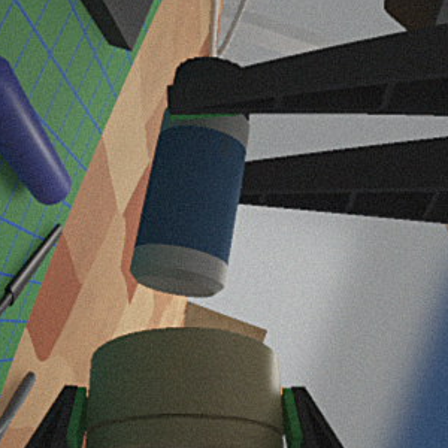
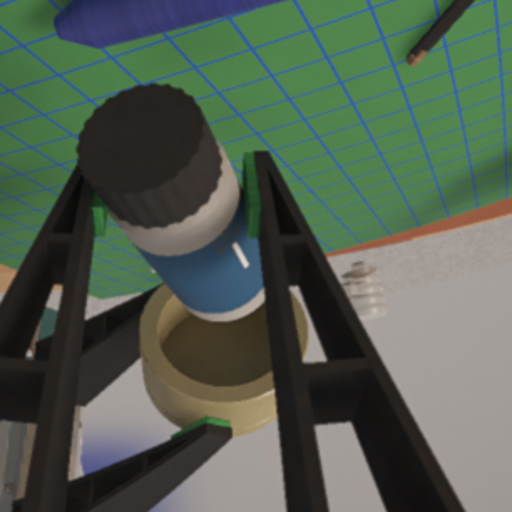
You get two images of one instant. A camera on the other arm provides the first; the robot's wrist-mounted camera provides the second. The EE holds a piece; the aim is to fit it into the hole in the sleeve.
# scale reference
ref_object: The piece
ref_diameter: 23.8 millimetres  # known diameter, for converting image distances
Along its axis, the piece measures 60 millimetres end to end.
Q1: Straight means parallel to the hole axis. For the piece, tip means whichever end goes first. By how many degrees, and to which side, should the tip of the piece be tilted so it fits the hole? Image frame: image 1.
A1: 10° to the right
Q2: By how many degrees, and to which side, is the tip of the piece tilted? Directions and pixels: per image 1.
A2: 10° to the left
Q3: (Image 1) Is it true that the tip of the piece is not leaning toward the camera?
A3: Yes
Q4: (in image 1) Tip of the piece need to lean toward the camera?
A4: Yes
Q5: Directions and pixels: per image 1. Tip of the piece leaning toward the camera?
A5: No
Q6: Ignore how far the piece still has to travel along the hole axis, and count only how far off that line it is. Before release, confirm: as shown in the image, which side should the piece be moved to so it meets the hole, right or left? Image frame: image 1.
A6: Right
